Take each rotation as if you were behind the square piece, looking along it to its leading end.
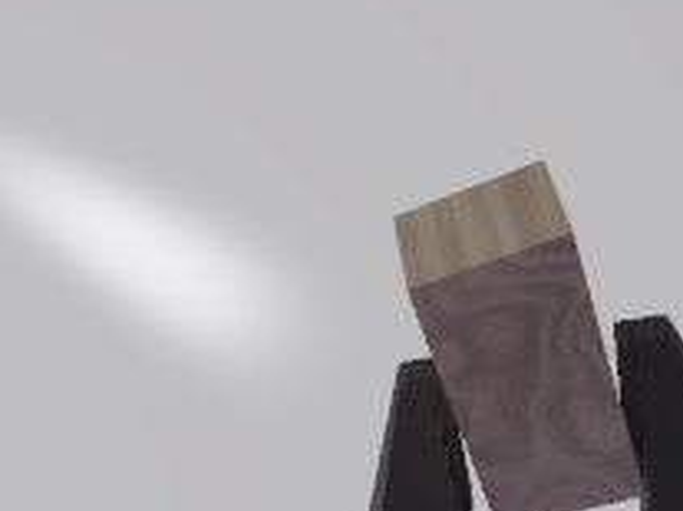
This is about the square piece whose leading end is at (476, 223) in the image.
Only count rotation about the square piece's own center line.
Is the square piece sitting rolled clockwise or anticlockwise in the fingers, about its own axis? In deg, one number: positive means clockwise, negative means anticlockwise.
4.8
